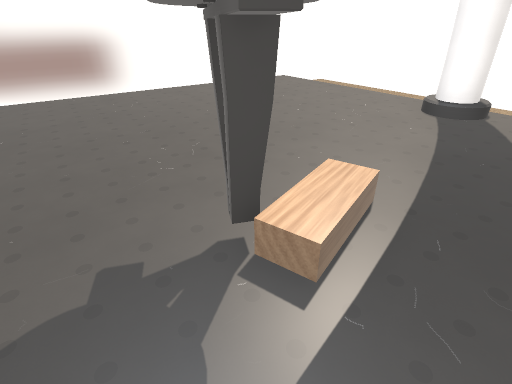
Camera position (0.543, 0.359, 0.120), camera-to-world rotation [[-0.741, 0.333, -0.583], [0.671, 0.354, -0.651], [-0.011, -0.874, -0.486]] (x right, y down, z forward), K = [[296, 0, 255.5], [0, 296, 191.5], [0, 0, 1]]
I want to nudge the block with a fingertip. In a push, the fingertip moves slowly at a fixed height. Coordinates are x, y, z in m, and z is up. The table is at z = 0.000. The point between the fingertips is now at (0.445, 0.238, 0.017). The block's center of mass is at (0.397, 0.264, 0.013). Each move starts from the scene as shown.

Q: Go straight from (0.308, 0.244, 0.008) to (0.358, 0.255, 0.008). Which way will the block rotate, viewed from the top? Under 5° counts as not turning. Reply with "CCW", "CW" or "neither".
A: neither

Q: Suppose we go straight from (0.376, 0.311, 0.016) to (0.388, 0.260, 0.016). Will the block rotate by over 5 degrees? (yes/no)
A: yes

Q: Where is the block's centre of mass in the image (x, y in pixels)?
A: (323, 207)

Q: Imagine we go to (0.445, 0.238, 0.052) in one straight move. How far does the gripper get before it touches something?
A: All the way

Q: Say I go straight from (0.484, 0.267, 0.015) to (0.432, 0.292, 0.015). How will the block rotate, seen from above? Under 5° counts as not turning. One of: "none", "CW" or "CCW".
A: CCW

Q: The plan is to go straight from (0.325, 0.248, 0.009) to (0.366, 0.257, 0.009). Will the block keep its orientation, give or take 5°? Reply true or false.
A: true

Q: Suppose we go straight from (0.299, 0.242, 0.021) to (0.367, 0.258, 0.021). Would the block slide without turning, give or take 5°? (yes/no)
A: yes

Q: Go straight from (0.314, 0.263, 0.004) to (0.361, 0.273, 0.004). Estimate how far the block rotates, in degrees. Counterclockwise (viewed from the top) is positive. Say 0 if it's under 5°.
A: -12

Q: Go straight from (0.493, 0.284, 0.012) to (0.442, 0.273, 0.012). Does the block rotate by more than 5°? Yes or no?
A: No

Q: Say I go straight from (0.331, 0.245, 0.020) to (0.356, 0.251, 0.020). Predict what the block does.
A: It slides along with almost no turn.

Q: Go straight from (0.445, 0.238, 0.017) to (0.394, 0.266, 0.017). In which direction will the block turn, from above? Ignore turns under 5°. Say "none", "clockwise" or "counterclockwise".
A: counterclockwise

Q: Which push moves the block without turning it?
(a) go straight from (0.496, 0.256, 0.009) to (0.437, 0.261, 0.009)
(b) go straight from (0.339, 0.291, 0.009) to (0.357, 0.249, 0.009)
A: (a)

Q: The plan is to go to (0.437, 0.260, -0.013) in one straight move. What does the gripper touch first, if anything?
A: The block
